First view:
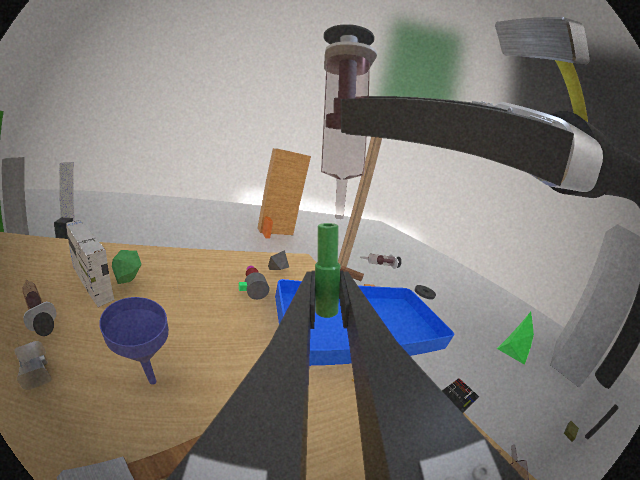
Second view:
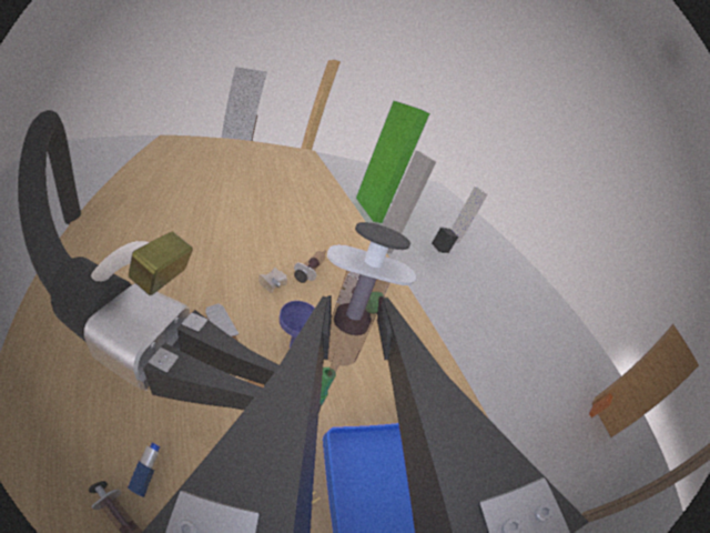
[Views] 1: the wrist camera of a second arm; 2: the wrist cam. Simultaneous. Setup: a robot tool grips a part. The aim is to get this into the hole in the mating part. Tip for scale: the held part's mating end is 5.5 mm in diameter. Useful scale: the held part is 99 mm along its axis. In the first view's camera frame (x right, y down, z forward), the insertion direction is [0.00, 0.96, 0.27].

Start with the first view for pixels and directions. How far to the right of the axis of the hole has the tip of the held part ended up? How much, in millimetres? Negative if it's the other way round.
+5.7

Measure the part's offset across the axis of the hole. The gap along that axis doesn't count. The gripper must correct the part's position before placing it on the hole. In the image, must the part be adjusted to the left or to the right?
To the left

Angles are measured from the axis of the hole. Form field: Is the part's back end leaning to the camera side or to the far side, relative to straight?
The back end leans 4° to the camera side.

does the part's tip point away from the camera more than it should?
yes

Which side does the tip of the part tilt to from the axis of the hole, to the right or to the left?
Left

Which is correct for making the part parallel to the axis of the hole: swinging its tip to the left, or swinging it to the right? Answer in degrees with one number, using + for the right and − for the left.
+3

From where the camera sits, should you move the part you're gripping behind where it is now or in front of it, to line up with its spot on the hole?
In front

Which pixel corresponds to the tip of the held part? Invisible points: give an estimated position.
(339, 218)

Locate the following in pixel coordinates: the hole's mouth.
(328, 225)

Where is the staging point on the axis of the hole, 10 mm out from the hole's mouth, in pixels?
(328, 206)

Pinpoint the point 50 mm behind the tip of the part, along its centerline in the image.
(345, 121)

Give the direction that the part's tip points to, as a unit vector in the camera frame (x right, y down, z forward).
[-0.05, 0.94, 0.35]

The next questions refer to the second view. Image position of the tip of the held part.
(330, 375)

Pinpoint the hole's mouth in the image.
(328, 372)

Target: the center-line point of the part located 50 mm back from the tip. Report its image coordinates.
(352, 318)

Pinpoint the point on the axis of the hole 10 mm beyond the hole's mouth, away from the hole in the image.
(333, 363)

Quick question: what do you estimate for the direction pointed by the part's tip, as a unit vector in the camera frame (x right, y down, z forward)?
[-0.28, 0.87, 0.41]

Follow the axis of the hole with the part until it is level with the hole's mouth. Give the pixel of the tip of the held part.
(329, 379)

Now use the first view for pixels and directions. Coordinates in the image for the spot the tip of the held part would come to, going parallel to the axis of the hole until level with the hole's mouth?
(339, 224)

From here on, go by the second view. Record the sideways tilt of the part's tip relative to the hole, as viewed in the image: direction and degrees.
Right, 4°
